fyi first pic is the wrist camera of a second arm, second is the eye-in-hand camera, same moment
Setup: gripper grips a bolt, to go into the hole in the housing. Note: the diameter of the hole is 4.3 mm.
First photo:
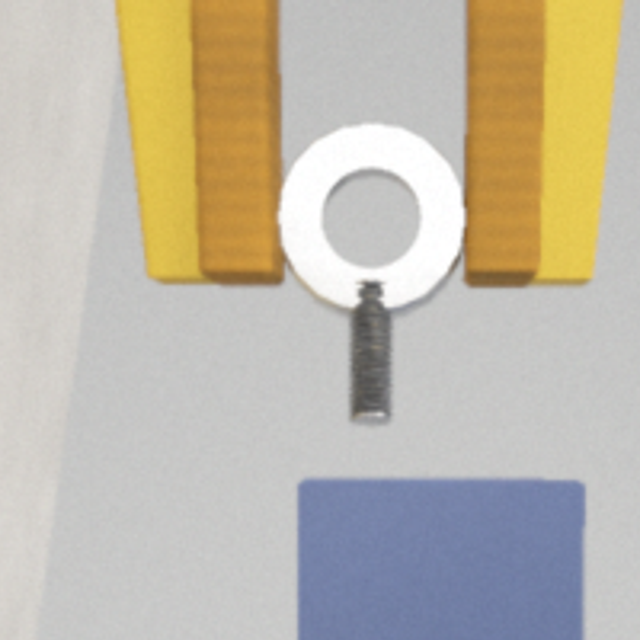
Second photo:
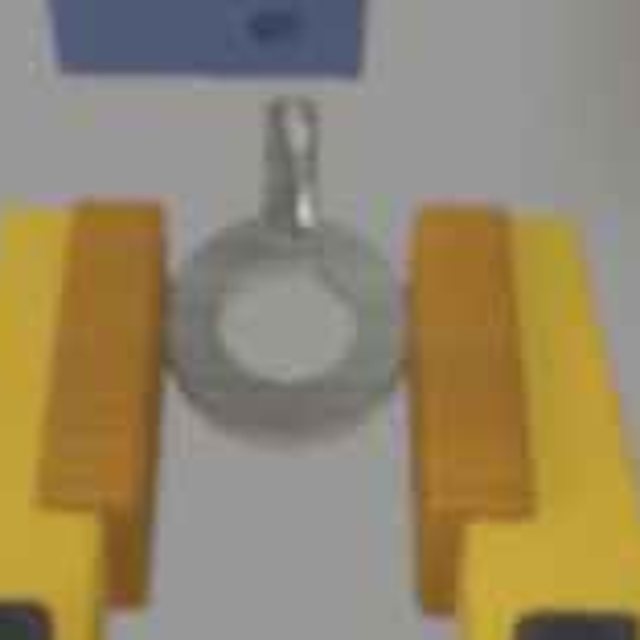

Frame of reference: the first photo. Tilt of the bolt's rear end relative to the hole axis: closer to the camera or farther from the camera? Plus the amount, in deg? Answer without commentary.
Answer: 0°
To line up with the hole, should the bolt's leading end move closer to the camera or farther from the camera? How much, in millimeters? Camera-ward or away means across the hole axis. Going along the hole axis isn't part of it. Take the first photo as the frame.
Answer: closer, 0.1 mm
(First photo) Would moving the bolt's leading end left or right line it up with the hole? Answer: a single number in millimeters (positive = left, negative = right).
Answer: -1.1
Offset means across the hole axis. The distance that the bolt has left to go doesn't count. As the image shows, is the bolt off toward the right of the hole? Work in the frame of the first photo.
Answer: No
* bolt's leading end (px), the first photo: x=370, y=421
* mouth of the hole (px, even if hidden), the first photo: x=382, y=500
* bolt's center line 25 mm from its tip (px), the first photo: x=372, y=140
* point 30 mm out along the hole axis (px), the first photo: x=384, y=163
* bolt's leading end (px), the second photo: x=291, y=108
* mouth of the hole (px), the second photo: x=278, y=28
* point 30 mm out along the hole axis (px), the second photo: x=270, y=398
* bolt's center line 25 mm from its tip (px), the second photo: x=285, y=426
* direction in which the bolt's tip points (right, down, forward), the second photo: [0.02, -0.88, 0.48]
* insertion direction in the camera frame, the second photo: [0.02, -0.88, 0.48]
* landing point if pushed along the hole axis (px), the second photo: x=292, y=29
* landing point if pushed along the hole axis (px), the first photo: x=370, y=500
